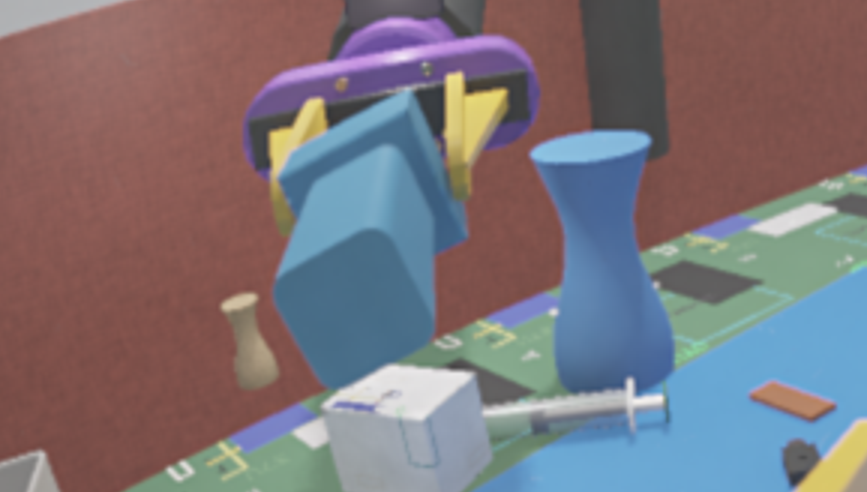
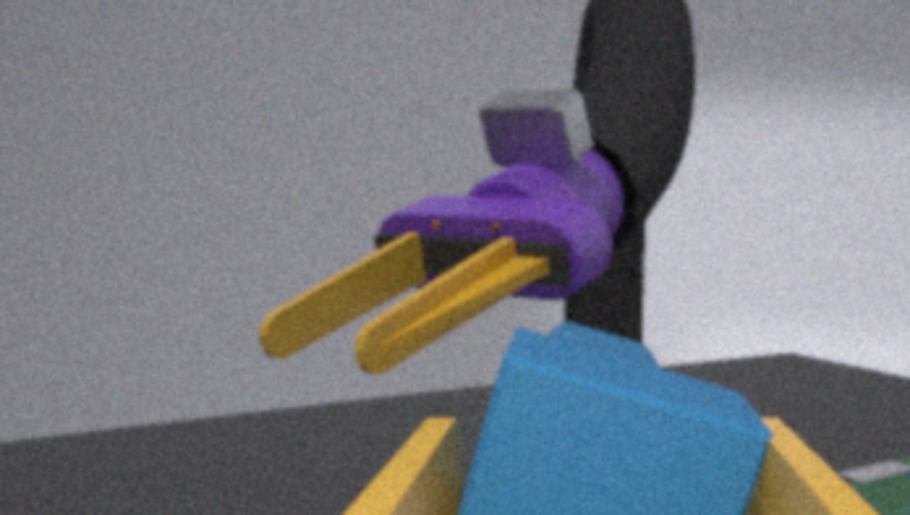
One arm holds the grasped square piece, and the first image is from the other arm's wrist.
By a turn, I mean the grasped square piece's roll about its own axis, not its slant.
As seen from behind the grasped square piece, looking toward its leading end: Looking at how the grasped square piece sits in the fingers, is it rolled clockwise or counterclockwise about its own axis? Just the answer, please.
Clockwise

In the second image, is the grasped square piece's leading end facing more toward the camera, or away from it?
Away

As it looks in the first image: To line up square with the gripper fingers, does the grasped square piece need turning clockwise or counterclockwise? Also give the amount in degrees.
Clockwise, 17°
